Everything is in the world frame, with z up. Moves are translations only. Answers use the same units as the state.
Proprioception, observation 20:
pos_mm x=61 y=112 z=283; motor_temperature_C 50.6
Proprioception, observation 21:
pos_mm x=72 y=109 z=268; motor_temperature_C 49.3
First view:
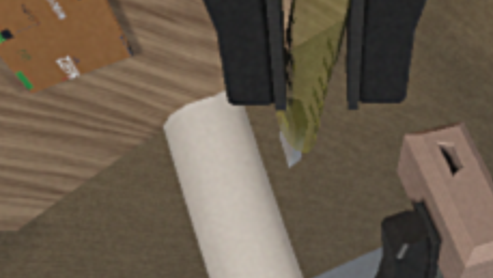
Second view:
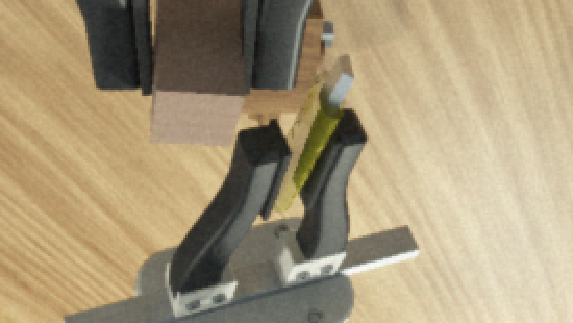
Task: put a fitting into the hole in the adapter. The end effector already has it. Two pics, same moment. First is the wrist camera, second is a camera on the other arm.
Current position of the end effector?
x=72 y=109 z=268
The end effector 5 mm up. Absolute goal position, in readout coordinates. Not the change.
x=72 y=109 z=273
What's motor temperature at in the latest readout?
49.3 C
